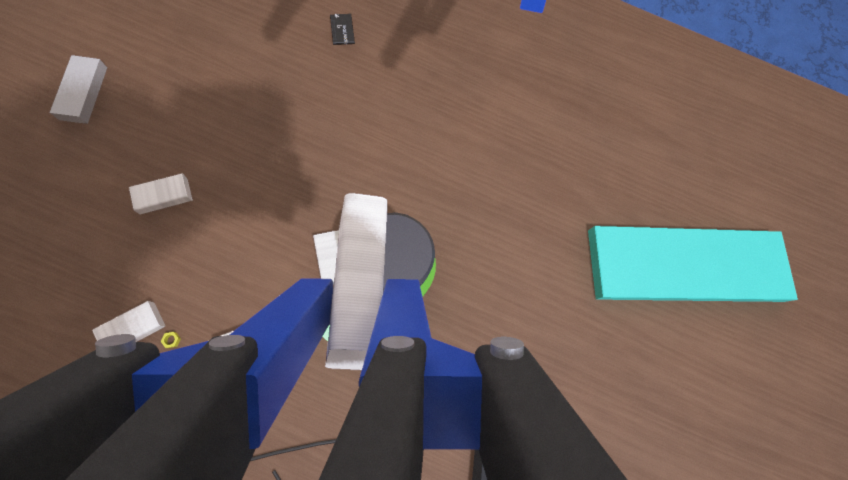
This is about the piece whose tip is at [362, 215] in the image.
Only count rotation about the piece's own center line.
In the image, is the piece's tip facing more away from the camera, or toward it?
away

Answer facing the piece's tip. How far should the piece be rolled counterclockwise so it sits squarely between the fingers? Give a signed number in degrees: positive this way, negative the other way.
-13

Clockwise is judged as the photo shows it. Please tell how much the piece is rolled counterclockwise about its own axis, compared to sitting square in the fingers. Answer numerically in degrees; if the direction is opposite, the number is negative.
-13

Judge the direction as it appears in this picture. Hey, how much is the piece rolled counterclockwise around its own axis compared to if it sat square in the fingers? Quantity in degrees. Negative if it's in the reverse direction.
-13
